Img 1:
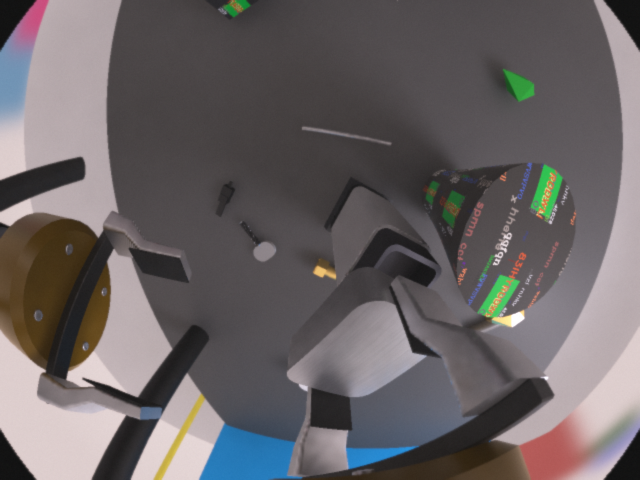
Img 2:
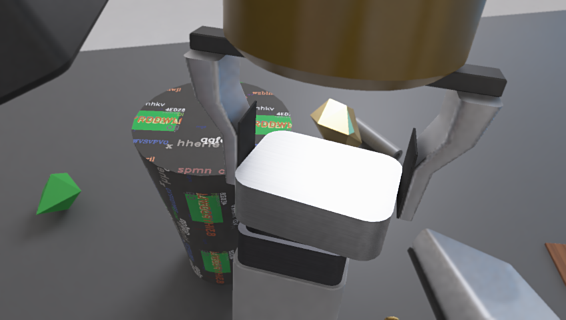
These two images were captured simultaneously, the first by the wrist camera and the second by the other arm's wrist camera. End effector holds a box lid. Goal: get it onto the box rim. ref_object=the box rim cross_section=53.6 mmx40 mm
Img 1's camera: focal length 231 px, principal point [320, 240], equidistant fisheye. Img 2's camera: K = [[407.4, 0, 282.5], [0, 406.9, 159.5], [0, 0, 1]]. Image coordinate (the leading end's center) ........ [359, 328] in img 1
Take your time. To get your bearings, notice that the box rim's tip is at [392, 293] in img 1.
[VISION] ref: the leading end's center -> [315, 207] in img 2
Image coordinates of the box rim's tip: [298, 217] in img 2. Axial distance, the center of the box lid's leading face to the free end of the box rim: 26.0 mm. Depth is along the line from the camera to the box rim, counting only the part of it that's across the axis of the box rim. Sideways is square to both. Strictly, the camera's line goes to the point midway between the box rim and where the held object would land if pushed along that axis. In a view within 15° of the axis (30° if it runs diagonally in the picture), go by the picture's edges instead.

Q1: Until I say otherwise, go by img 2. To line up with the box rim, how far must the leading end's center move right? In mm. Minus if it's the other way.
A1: -7.1

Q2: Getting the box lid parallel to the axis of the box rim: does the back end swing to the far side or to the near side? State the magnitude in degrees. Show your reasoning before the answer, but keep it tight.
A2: Leading end at [315, 207]
10 mm back along its center line: [318, 188]
If it were straight, that would be at [318, 188]
The difference has a component of 0.0 px to the far side
At about 1.45 px/mm, that's 0.0 / 1.45 = 0.0 mm
Its back end leans asin(0.0 / 10) = 0° that way
Final answer: 0°

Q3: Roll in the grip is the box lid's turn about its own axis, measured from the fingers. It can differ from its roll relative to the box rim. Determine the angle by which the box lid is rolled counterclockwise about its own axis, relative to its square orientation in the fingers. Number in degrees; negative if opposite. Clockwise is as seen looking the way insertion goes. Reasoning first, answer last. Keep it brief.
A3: Across its leading end, its midline runs from [250, 188] to [386, 227]
Square in the fingers, that would run from [247, 192] to [387, 222]
So it's rolled about 7° clockwise
Final answer: -7

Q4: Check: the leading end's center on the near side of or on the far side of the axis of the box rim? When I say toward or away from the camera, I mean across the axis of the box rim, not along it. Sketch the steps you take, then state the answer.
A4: Img 2: leading end at [315, 207], box rim at [298, 217]
Img 1: leading end at [359, 328], box rim at [392, 293]
Let g be the gap along the axis, d the offset away from img 2's camera, and s the offset to the right in img 2
s ≈ 7.1 mm
In img 2 it looks 5.3 mm out along the axis: 0.76 g + 0.65 d - 0.01 s = 5.3
In img 1 it looks -20.2 mm across the axis (right is positive): 0.68 d - 0.73 s = -20.2
Solving: g = 26.0 mm, d = -22.1 mm
Final answer: near side

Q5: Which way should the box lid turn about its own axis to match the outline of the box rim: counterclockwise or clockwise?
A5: counterclockwise

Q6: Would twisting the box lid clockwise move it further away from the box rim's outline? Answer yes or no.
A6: Yes
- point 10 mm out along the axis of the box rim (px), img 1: [397, 304]
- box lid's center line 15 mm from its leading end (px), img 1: [363, 354]
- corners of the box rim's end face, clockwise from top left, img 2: [258, 184], [355, 204], [347, 258], [234, 232]
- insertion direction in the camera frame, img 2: [-0.07, 0.84, 0.54]
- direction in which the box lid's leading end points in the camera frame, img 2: [-0.07, 0.84, 0.54]
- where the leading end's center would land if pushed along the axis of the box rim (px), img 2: [309, 251]
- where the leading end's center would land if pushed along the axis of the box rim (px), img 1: [352, 293]
